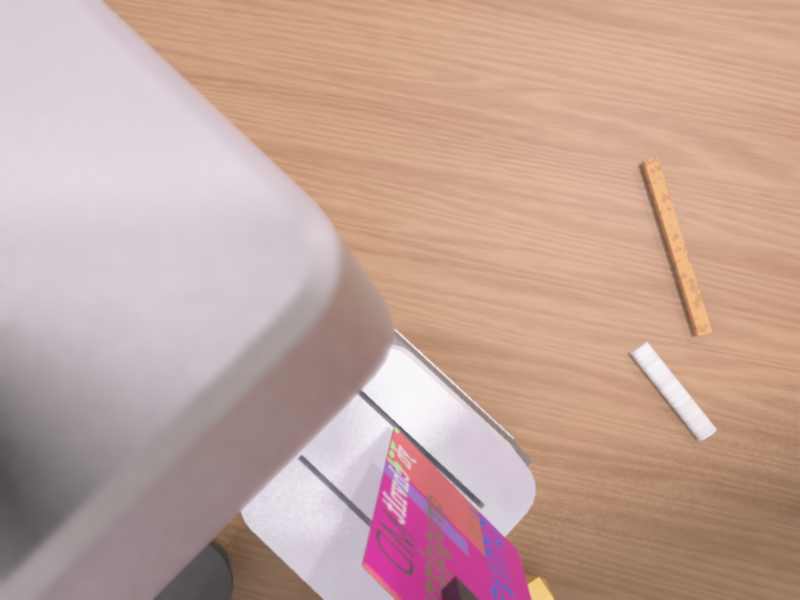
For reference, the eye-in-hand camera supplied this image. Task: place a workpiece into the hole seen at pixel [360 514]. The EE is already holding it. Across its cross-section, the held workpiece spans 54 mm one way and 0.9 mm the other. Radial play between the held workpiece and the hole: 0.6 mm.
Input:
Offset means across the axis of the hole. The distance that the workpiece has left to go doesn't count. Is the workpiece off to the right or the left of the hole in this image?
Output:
The right
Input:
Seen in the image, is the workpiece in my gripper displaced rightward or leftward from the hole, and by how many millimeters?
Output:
Rightward, 30.4 mm
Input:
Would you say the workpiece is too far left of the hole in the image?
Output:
No
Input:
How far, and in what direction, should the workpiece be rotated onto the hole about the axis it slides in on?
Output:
3 degrees counterclockwise
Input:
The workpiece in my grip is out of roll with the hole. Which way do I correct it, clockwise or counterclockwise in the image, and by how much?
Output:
Counterclockwise, by 3°.
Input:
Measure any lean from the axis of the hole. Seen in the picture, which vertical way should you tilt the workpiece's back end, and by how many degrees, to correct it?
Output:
Up, 7°
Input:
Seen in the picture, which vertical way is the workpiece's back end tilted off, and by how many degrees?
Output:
Down, 7°
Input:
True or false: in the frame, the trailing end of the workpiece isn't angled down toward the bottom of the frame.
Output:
False
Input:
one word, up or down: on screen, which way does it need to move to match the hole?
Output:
down
